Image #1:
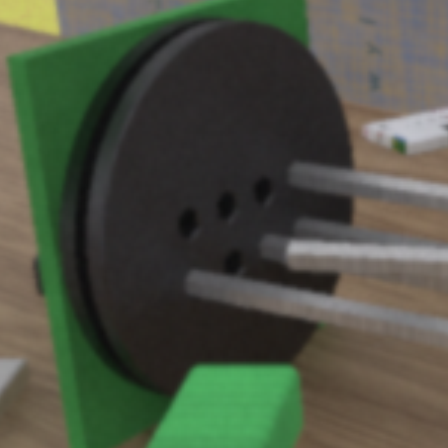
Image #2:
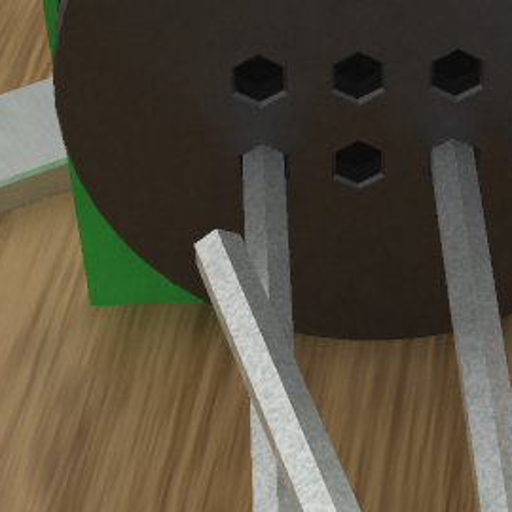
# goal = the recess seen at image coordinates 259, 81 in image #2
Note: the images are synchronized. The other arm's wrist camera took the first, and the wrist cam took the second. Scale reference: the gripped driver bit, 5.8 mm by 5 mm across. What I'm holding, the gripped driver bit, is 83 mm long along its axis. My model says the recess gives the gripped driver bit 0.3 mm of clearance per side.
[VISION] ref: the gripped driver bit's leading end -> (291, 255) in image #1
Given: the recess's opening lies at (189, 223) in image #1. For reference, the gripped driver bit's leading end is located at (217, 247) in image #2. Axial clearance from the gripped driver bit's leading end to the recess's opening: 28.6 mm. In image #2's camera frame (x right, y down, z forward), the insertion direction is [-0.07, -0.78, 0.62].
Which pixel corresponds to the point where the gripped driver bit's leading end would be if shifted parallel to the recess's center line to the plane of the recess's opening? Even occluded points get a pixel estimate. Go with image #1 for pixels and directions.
(172, 232)

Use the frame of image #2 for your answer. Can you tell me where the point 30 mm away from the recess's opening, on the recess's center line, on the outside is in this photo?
(266, 253)

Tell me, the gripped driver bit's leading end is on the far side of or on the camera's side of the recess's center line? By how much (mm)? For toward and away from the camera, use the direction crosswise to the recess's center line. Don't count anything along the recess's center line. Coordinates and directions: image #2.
0 mm

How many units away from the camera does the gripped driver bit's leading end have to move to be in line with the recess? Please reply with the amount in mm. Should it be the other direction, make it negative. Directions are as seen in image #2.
0

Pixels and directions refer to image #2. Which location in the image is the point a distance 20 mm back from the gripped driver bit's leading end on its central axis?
(270, 372)

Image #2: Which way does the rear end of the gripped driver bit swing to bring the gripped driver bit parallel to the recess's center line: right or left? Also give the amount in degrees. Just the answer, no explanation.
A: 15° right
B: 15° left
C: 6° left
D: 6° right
B

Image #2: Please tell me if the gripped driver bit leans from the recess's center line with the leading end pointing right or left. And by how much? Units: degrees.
15° left

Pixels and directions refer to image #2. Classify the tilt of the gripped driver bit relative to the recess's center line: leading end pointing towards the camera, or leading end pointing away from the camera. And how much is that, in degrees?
1° away

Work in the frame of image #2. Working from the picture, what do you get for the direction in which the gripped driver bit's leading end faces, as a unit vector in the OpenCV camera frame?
[-0.32, -0.73, 0.60]

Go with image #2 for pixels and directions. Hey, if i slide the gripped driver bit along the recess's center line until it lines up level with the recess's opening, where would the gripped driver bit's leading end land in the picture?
(214, 84)

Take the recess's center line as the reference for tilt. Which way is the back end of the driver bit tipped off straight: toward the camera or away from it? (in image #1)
The back end is tipped away from the camera.

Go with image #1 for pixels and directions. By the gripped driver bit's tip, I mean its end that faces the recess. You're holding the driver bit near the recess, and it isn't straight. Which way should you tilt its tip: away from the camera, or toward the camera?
away
